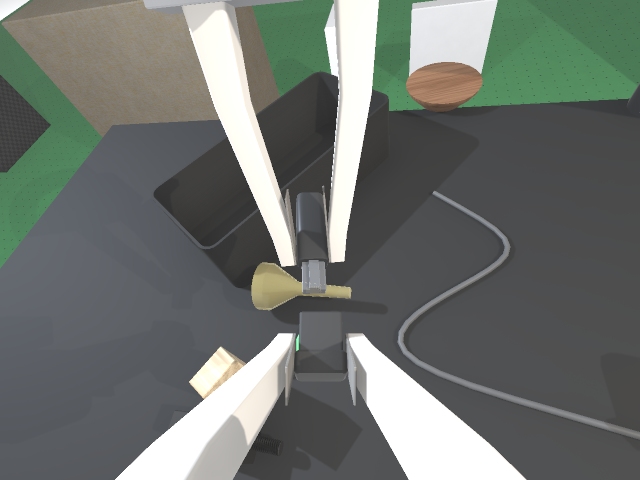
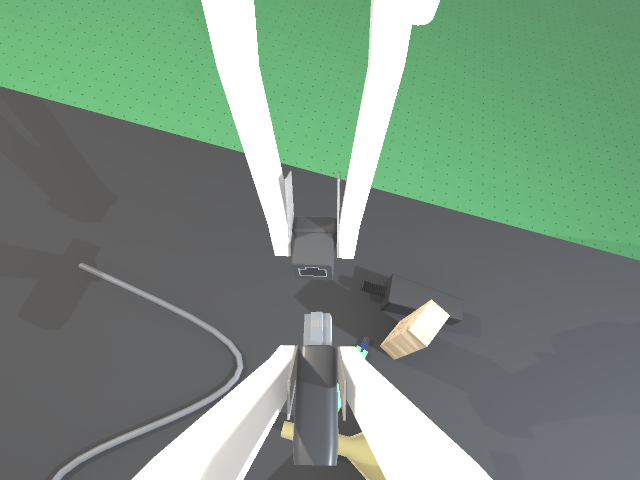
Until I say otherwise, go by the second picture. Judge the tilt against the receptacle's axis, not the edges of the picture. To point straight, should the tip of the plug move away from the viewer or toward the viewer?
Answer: toward
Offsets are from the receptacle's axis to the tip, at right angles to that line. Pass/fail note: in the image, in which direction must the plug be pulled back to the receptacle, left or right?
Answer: Left
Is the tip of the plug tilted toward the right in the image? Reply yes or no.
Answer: no
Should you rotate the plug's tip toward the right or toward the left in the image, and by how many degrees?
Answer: Toward the right, 2.9°
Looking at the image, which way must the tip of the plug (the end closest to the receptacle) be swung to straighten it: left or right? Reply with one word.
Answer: right
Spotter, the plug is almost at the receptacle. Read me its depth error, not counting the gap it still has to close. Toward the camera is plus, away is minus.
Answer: -10 mm
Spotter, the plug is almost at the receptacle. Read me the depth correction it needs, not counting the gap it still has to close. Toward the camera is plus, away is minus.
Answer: +10 mm
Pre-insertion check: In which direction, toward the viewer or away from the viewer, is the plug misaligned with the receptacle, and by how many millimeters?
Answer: Away from the viewer, 10 mm
